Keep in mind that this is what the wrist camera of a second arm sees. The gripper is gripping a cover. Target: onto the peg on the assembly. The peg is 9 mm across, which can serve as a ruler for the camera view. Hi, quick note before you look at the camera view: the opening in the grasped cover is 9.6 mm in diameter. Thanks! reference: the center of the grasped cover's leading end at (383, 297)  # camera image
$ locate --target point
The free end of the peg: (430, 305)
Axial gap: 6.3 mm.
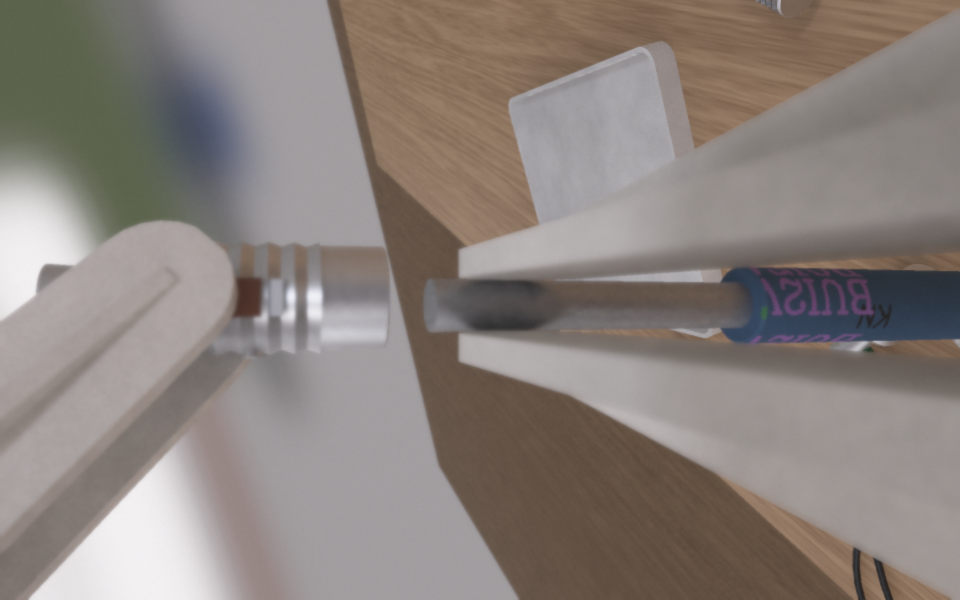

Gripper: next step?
Tilt the cover's tail end 4 degrees closer to the camera, pivoting on its leading end. Shift the cover 1.3 mm down in the image and 8.7 mm closer to the camera. Then guide it straight on.
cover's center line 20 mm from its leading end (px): (266, 298)
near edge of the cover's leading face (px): (390, 297)
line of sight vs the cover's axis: 83 degrees
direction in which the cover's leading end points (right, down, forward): [0.97, 0.00, 0.26]
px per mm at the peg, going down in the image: 5.9
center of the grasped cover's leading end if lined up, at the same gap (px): (393, 305)
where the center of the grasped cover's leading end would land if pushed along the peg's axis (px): (417, 297)
